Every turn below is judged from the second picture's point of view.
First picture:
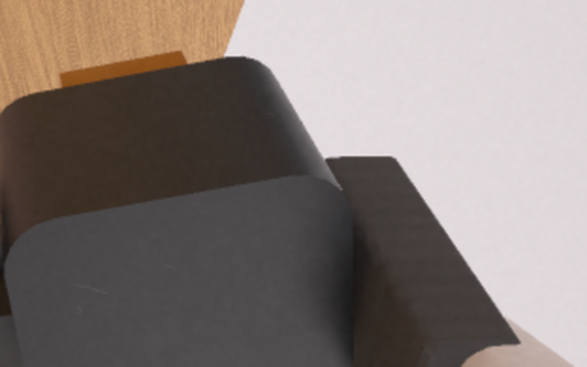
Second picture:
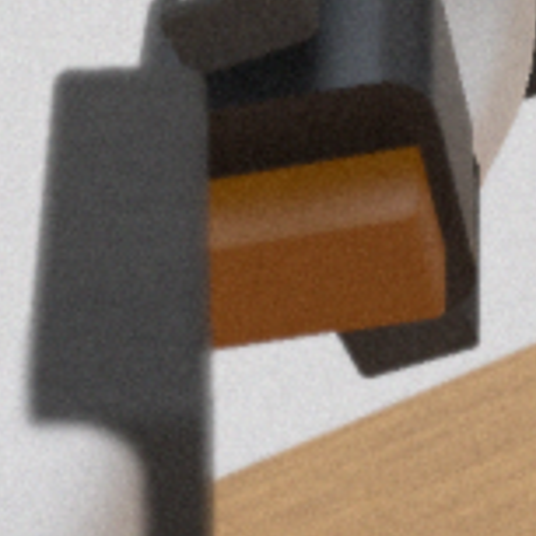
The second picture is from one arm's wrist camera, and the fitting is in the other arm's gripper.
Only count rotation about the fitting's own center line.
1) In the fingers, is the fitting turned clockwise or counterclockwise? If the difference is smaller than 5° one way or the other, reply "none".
clockwise
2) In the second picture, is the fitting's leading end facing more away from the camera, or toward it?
toward
